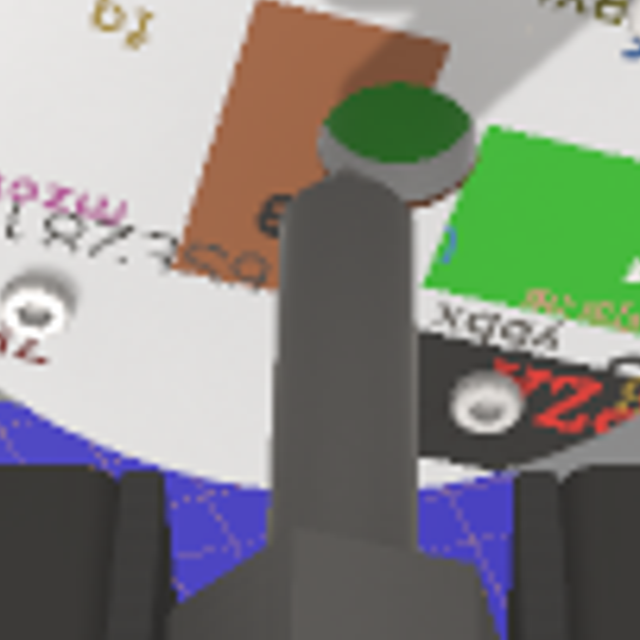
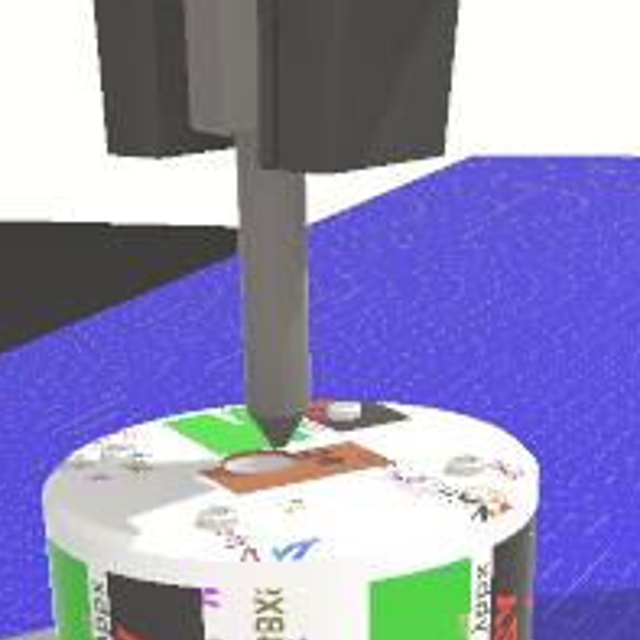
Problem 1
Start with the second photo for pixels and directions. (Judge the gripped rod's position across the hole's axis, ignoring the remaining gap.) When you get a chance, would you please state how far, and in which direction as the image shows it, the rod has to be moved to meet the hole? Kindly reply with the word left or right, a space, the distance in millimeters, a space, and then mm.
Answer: left 2.3 mm
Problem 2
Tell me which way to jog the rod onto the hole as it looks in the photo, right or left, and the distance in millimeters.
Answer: Left, 2.3 millimeters
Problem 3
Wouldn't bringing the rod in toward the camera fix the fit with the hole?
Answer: No
